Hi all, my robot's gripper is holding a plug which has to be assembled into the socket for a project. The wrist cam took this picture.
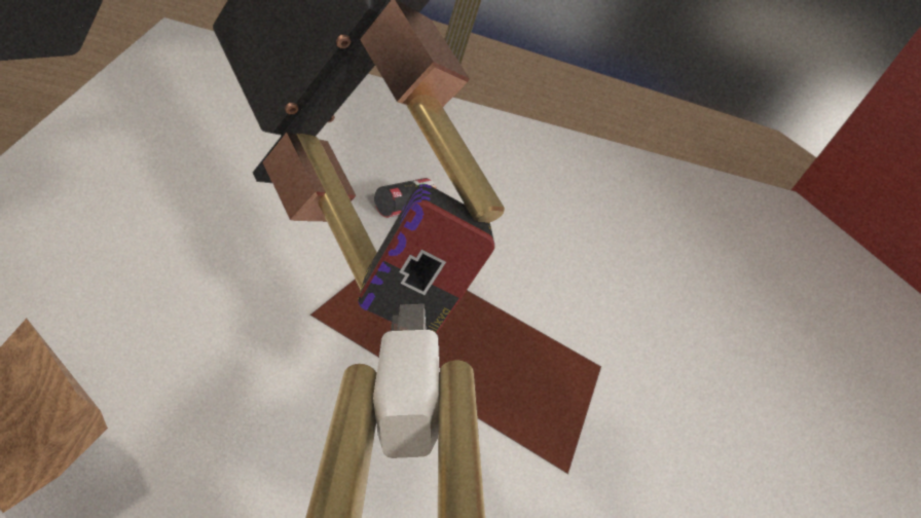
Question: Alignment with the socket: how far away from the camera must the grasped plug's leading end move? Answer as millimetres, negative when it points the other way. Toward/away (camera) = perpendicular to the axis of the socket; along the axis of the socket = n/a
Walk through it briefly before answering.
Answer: Leading end at [413, 321], socket at [423, 272]
Gap along the axis ≈ 22.8 mm
Pushed straight in, it lands at [416, 281]
Its miss has a component of 8.7 px farther from the camera
Scale that way ≈ 2.8 px/mm
Offset = 8.7 / 2.8 = 3.1 mm
Final answer: -3.1

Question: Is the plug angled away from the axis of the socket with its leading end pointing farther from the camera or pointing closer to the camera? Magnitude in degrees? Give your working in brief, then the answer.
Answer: Leading end at [413, 321]
30 mm back along its center line: [408, 397]
If it were straight, that would be at [407, 396]
The difference has a component of 0.7 px farther from the camera
At about 3.45 px/mm, that's 0.7 / 3.45 = 0.2 mm
Its back end leans asin(0.2 / 30) = 0° that way
Final answer: 0 degrees

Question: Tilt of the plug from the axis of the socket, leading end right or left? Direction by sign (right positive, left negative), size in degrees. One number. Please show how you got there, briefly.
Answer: Leading end at [413, 321]
30 mm back along its center line: [408, 397]
If it were straight, that would be at [407, 396]
The difference has a component of 1.6 px right
At about 4.48 px/mm, that's 1.6 / 4.48 = 0.4 mm
Its back end leans asin(0.4 / 30) = 1° that way, so its leading end points left
Final answer: -1

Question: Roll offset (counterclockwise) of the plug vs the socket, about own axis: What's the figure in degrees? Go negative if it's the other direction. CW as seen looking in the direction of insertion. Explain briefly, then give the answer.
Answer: Across its leading end, its midline runs from [397, 322] to [429, 320]
Matched to the socket, that would run from [399, 315] to [427, 328]
So it's rolled about 32° counterclockwise
Final answer: 32

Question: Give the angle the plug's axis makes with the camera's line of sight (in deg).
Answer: 34

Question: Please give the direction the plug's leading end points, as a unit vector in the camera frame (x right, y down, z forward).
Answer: [-0.04, -0.46, 0.89]

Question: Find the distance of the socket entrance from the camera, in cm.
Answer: 16.3 cm

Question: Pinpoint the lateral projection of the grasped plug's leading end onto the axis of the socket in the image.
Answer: [420, 312]

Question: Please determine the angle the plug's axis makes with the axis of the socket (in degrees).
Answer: 1
